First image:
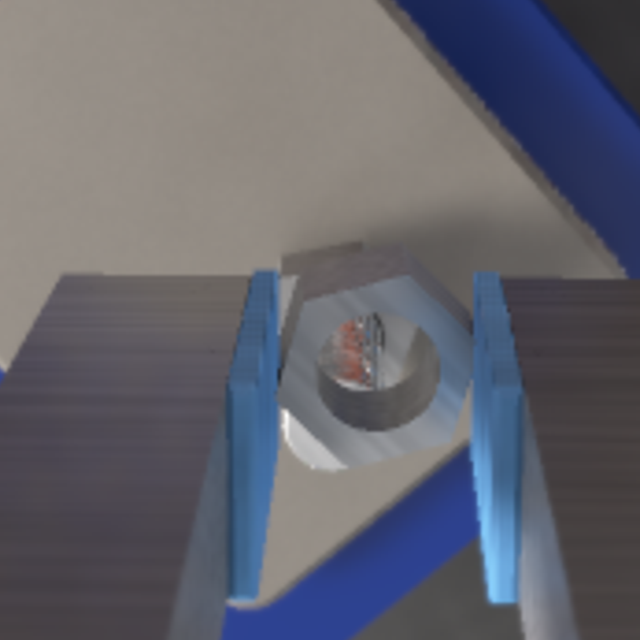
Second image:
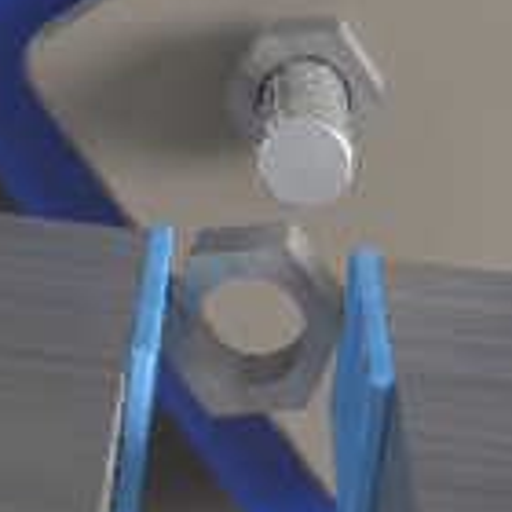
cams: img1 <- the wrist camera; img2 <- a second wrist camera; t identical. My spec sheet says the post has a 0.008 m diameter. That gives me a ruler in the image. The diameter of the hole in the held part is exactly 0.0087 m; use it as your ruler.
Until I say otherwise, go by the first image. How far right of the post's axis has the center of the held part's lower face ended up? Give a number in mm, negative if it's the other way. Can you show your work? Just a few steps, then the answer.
Leading end at (370, 334), post at (333, 425)
Gap along the axis ≈ 6.4 mm
Pushed straight on, it lands at (369, 305)
Its miss has a component of 37.1 px right
Scale that way ≈ 13.04 px/mm
Offset = 37.1 / 13.04 = 2.8 mm
Final answer: 2.8
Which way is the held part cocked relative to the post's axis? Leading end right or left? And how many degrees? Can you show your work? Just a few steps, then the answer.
Leading end at (370, 334)
10 mm back along its center line: (382, 392)
If it were straight, that would be at (372, 386)
The difference has a component of 9.5 px right
At about 14.84 px/mm, that's 9.5 / 14.84 = 0.6 mm
Its tail end leans asin(0.6 / 10) = 3° that way, so its leading end points left
Final answer: 3° left
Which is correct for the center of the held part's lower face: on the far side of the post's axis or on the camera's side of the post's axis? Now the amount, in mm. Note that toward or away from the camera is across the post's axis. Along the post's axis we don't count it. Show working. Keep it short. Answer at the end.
The first image: leading end at (370, 334), post at (333, 425)
The second image: leading end at (256, 301), post at (304, 165)
Let g be the gap along the axis, d the offset away from the first image's camera, and s the offset to the right in the first image
s ≈ 2.8 mm
In the first image it looks -6.4 mm out along the axis: 0.39 g + 0.92 d - 0.02 s = -6.4
In the second image it looks 10.7 mm out along the axis: 0.31 g - 0.94 d - 0.11 s = 10.7
Solving: g = 6.4 mm, d = -9.6 mm
Final answer: 9.6 mm to the camera's side
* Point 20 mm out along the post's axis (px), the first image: (331, 546)
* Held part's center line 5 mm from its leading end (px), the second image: (250, 324)
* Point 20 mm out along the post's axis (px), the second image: (305, 254)
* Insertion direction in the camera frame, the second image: [0.03, -0.21, 0.98]
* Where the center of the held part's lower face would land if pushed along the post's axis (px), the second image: (257, 272)
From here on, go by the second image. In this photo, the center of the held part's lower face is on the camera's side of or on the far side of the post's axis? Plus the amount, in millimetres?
9.3 mm to the far side
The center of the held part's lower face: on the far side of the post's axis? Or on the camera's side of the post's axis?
Far side
